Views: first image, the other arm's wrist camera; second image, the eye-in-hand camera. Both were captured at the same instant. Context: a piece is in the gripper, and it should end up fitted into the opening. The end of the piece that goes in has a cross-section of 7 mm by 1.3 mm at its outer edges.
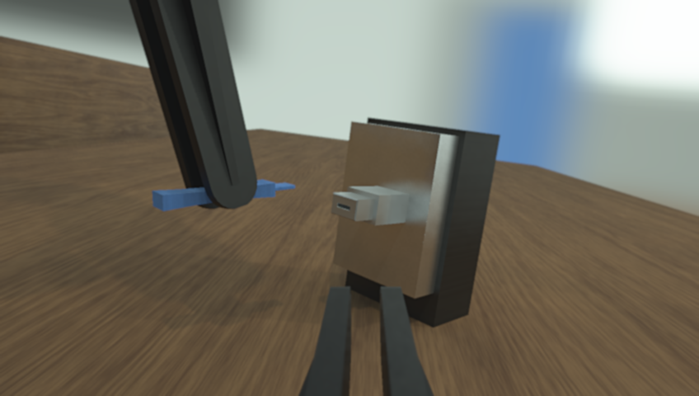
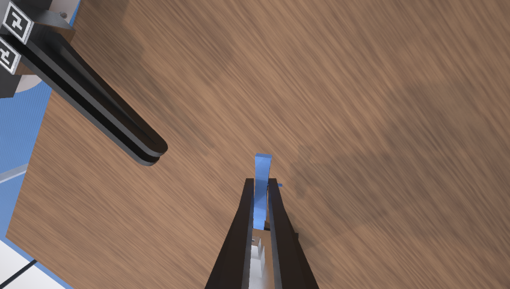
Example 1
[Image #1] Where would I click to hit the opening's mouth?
(343, 206)
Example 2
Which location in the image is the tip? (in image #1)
(290, 185)
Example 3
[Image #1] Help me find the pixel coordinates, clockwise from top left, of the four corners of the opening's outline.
(337, 202), (350, 206), (349, 210), (337, 206)
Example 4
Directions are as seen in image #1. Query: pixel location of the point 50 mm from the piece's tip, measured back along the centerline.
(163, 200)
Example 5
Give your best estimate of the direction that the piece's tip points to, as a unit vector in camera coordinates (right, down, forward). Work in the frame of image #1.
[0.76, -0.11, 0.64]
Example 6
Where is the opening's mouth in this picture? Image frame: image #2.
(249, 240)
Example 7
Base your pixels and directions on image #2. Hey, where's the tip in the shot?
(258, 228)
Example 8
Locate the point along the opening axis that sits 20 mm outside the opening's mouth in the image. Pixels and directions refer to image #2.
(247, 219)
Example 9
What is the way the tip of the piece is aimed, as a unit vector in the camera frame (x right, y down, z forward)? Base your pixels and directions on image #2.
[-0.05, 0.94, 0.34]
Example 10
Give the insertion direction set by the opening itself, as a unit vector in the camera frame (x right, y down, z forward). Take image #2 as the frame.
[0.05, 0.91, 0.41]
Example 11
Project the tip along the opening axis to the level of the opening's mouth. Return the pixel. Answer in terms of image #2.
(260, 251)
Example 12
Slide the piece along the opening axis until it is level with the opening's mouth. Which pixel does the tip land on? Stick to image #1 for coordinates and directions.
(329, 185)
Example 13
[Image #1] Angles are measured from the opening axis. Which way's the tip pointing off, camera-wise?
Toward the camera.
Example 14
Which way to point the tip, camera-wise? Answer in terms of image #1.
Away from the camera.
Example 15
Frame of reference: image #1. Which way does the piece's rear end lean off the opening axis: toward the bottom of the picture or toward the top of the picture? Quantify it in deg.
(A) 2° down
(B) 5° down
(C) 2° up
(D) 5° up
B
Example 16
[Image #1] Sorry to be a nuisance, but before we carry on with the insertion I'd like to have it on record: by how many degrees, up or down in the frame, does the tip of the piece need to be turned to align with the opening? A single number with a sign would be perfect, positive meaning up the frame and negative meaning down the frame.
-5°
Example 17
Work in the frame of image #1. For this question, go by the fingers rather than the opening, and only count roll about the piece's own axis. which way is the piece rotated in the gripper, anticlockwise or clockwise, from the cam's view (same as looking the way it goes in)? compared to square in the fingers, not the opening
clockwise
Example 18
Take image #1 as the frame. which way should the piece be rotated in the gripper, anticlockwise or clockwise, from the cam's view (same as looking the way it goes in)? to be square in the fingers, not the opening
anticlockwise
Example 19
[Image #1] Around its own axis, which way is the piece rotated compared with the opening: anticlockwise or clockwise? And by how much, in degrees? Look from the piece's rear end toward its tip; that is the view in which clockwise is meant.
Anticlockwise, 3°
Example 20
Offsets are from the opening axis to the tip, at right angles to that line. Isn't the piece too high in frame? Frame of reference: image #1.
Yes
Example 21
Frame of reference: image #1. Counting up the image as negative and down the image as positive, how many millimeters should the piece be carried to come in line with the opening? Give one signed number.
+9.2 mm
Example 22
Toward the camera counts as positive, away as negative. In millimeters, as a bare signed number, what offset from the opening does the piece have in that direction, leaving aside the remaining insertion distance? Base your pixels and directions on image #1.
-7.7
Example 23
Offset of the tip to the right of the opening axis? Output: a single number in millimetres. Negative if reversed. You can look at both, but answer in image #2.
6.8
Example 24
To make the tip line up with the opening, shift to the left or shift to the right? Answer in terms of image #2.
Left
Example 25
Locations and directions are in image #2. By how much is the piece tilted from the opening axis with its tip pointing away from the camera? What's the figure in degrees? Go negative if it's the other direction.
-4
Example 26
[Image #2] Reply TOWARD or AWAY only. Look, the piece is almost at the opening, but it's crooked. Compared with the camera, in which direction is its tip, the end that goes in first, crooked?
TOWARD
